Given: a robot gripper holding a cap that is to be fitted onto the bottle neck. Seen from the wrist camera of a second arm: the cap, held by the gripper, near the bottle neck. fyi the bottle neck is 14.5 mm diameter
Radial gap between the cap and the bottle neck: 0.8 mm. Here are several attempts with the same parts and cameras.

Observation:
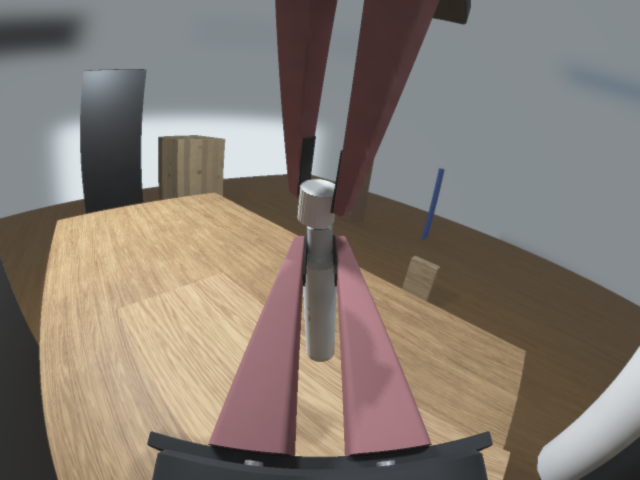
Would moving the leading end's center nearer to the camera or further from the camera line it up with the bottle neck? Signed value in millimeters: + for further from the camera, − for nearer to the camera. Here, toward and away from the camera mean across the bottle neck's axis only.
4

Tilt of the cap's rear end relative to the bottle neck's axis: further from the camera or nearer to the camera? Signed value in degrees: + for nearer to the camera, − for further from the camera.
14

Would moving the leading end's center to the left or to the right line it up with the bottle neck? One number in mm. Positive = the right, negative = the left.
2

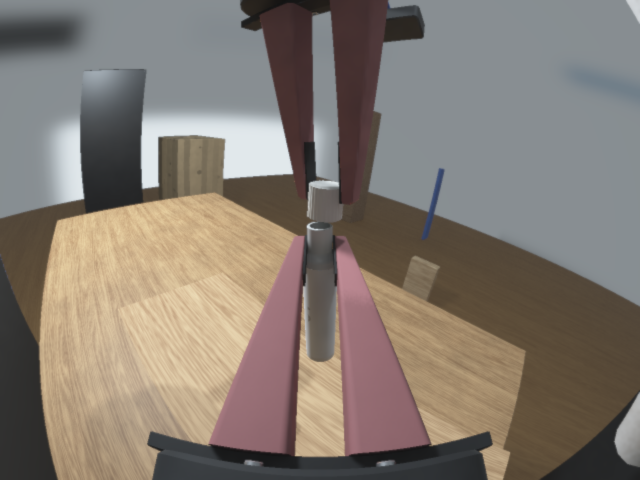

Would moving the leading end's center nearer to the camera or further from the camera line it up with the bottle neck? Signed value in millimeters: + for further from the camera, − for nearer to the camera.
-5

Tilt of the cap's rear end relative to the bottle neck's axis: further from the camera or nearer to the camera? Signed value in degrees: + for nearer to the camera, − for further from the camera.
2

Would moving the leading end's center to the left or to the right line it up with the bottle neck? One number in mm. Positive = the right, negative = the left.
-3

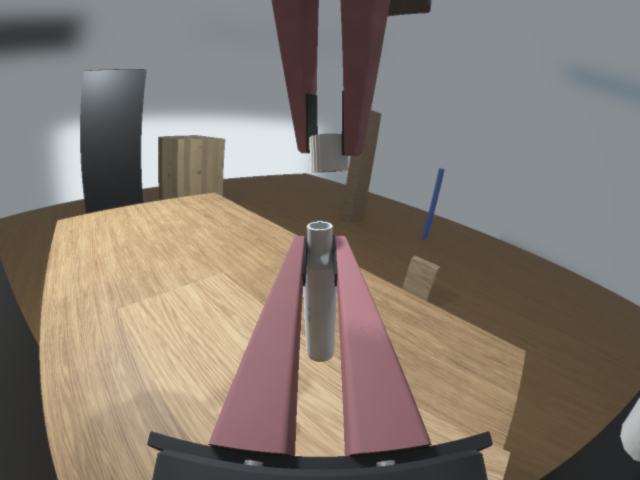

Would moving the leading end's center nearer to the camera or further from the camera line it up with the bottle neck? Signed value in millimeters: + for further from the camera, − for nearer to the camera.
1

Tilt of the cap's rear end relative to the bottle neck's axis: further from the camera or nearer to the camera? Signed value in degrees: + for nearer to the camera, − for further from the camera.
-12

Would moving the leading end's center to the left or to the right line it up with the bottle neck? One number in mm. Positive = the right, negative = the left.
-5

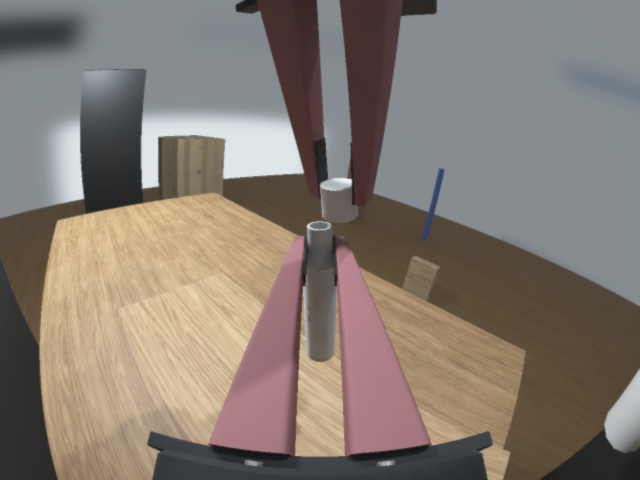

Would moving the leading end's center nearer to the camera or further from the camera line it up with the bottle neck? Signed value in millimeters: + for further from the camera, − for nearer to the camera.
-3

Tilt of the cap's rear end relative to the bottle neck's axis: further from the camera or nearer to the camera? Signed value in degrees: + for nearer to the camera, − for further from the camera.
8

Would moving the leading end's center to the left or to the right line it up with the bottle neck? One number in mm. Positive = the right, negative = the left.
-11

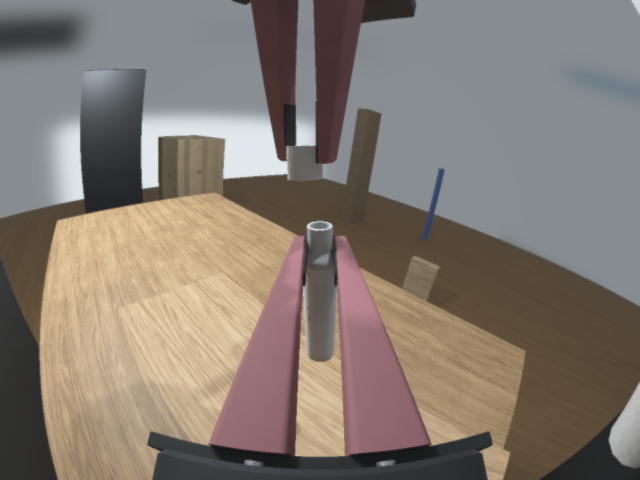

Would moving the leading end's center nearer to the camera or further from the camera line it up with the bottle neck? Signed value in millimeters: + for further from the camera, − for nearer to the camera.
-7

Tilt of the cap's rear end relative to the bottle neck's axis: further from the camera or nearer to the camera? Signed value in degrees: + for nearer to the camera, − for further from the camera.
-3

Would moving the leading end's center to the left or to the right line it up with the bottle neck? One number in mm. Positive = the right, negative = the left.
8

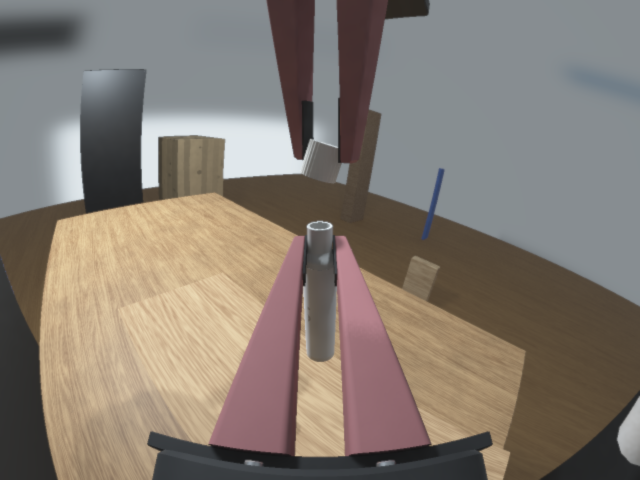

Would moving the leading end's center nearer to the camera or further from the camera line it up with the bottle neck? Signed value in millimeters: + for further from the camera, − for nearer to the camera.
-2

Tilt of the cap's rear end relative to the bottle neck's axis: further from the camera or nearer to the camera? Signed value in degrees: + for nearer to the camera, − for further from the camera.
0

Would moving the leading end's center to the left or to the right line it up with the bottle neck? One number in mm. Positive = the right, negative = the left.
1

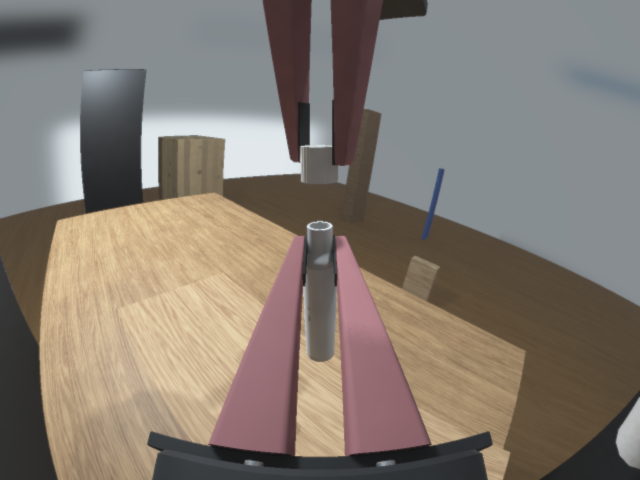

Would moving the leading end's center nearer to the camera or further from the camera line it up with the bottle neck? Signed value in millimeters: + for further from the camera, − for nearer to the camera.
0

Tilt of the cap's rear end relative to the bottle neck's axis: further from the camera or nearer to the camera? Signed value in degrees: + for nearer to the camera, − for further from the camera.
0

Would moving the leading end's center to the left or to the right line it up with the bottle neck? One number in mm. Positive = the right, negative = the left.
0

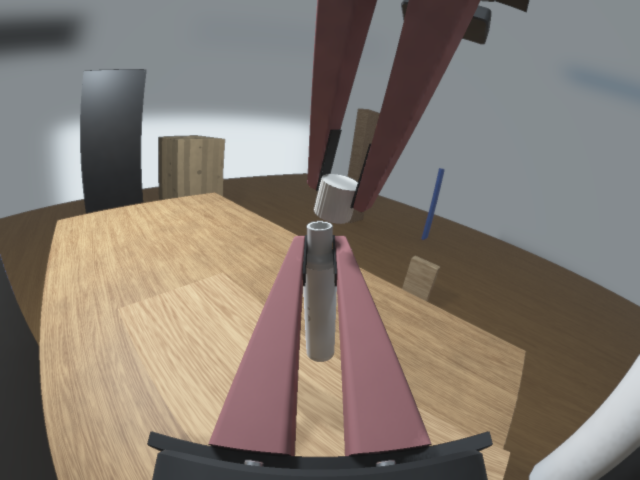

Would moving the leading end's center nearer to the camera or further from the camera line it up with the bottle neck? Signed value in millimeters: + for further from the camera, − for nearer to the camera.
7

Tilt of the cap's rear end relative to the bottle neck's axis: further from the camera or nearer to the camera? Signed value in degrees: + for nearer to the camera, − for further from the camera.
10

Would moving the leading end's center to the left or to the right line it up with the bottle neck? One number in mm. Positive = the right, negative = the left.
-7
